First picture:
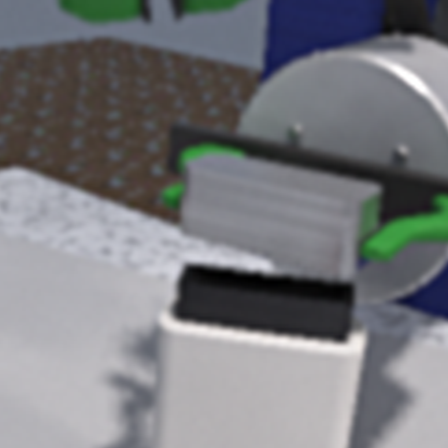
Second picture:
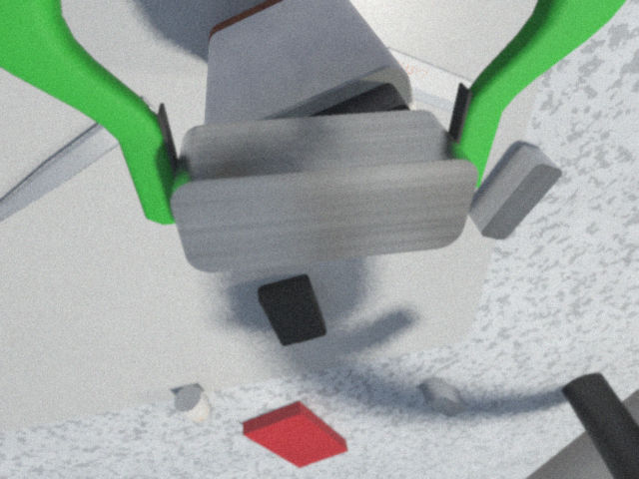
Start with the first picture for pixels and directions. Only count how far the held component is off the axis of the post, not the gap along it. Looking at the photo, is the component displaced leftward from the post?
No
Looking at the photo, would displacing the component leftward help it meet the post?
Yes
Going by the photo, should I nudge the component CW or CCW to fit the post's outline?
Nudge it 20.7° CCW.
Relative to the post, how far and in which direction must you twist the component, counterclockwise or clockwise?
Twist it 20.7° counterclockwise.
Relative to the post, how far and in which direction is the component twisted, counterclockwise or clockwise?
It's twisted 20.7° clockwise.
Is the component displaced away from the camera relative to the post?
Yes
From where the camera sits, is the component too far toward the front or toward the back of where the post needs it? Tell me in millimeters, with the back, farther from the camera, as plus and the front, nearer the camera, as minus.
+7.5 mm
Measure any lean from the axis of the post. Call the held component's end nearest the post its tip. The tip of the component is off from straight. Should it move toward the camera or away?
away
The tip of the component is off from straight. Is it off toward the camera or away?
toward
